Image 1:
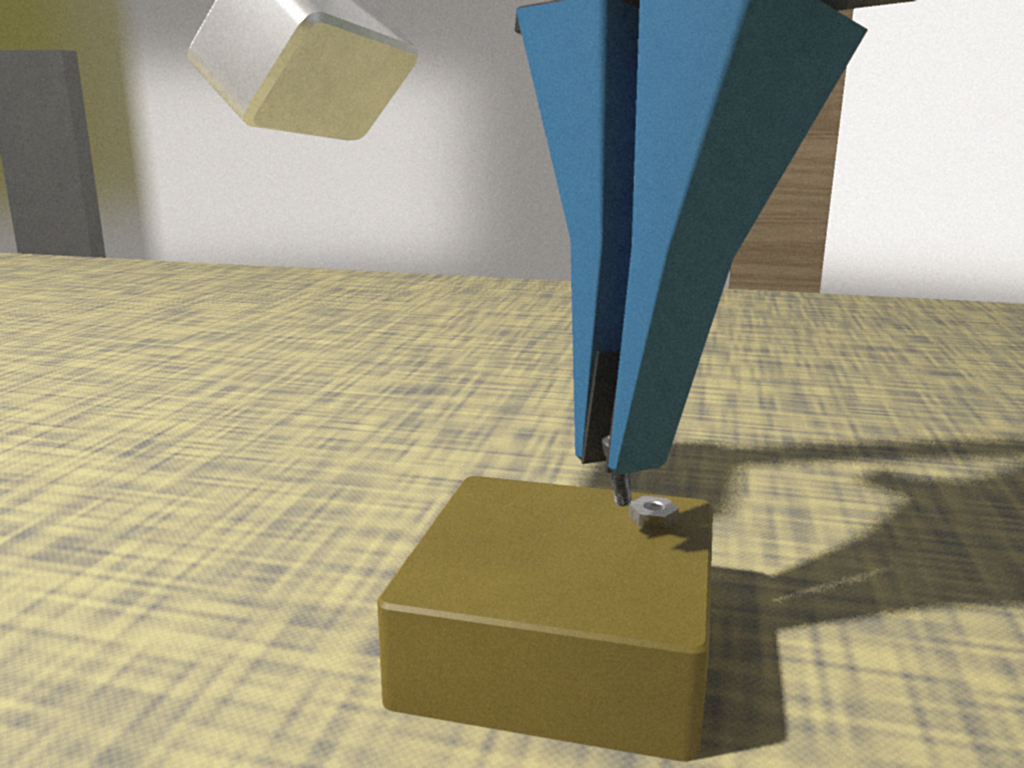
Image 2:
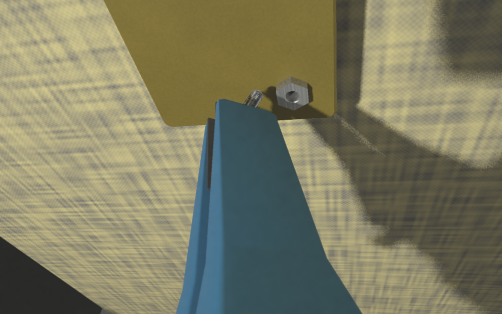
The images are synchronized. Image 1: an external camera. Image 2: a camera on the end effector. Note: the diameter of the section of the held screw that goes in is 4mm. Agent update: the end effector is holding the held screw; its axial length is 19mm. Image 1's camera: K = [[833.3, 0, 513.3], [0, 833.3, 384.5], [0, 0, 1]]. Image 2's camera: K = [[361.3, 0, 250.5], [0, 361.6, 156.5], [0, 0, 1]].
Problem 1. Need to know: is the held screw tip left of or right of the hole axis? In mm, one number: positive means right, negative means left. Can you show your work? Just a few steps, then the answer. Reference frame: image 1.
Tip at [623, 501], hole at [653, 505]
Gap along the axis ≈ 5.2 mm
Pushed straight in, it lands at [622, 521]
Its miss has a component of 30.5 px left
Scale that way ≈ 4.33 px/mm
Offset = 30.5 / 4.33 = 7.0 mm
Answer: -7.0
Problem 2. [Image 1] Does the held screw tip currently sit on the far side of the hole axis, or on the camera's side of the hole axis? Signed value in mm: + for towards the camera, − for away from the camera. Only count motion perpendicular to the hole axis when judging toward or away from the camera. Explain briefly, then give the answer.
Image 1: tip at [623, 501], hole at [653, 505]
Image 2: tip at [257, 94], hole at [292, 97]
Let g be the gap along the axis, d the offset away from image 1's camera, and s the offset to the right in image 1
s ≈ -7.1 mm
In image 1 it looks 0.5 mm out along the axis: 0.9 g + 0.43 d + 0.01 s = 0.5
In image 2 it looks -10.8 mm across the axis (right is positive): 0.98 d + 0.19 s = -10.8
Solving: g = 5.2 mm, d = -9.6 mm
Answer: 9.6
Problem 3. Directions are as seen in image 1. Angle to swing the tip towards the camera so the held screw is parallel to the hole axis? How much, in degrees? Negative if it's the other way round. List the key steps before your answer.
If it were straight, the held screw would be seen about 65° from end-on
It's seen about 47° from end-on
Its tail end leans 65 - 47 = 18° towards the camera, so its tip points away from the camera
Answer: 18
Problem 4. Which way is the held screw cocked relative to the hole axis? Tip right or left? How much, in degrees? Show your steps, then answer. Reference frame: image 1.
Tip at [623, 501]
10 mm back along its center line: [619, 467]
If it were straight, that would be at [625, 460]
The difference has a component of 5.2 px left
At about 4.54 px/mm, that's 5.2 / 4.54 = 1.1 mm
Its tail end leans asin(1.1 / 10) = 6° that way, so its tip points right
Answer: Right, 6°
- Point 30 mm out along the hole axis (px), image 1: [661, 386]
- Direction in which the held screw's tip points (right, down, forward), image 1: [0.16, 0.81, 0.56]
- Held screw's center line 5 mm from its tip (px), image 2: [250, 103]
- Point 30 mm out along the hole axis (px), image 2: [289, 168]
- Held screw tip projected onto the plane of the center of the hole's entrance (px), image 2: [259, 84]
